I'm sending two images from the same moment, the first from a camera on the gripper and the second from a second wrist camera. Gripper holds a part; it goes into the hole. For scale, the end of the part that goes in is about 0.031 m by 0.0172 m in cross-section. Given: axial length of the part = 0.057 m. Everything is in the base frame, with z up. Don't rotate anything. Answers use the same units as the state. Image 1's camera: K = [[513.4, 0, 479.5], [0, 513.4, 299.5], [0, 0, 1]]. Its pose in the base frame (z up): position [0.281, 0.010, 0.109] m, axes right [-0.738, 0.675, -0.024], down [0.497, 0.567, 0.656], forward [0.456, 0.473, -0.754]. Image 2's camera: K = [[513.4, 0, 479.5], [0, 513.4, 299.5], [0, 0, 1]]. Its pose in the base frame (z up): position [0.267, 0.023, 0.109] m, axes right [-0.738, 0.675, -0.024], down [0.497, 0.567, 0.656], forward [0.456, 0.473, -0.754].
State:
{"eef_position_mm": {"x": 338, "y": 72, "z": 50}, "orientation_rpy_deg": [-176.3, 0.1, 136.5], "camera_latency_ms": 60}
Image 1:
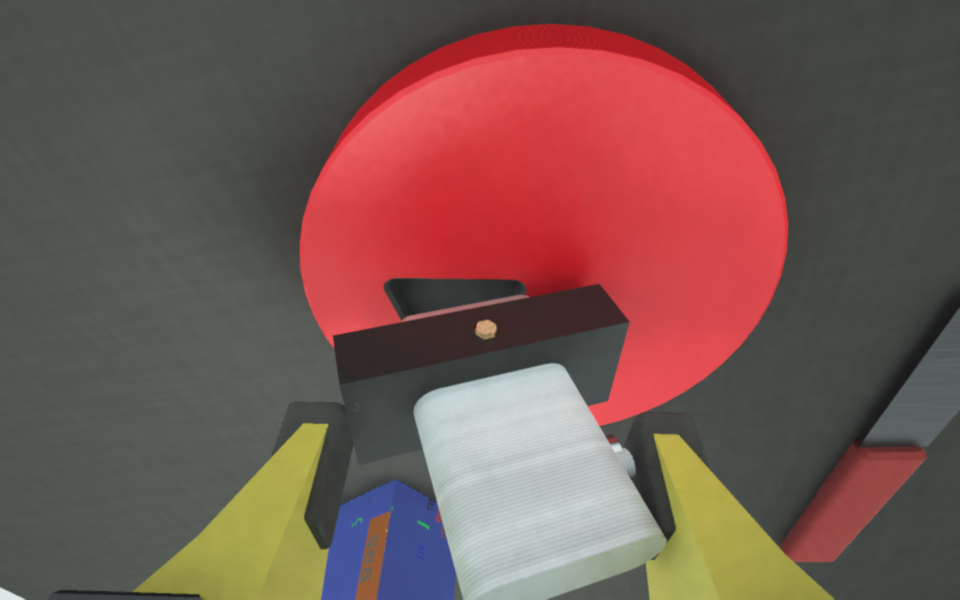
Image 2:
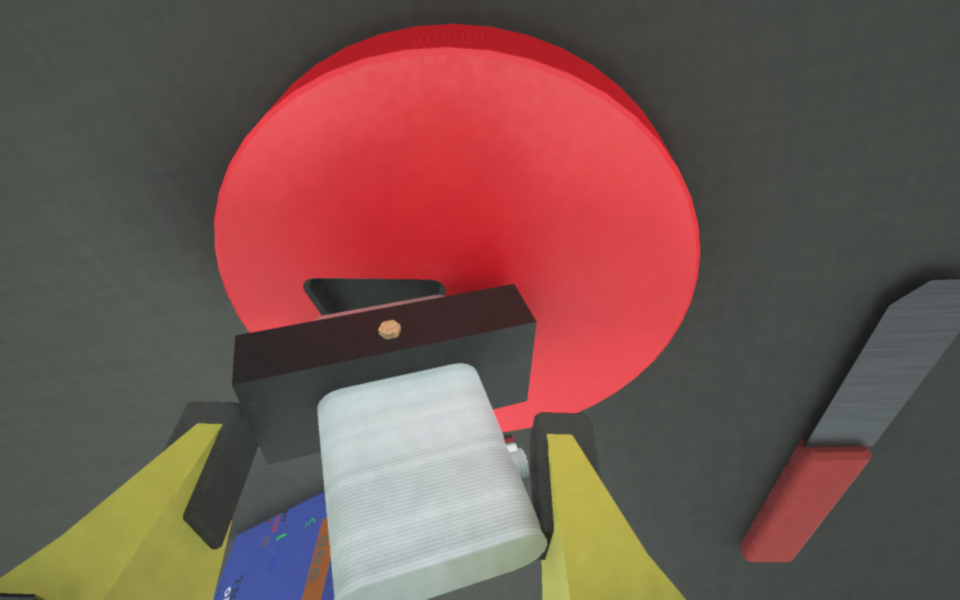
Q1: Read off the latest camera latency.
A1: 60 ms
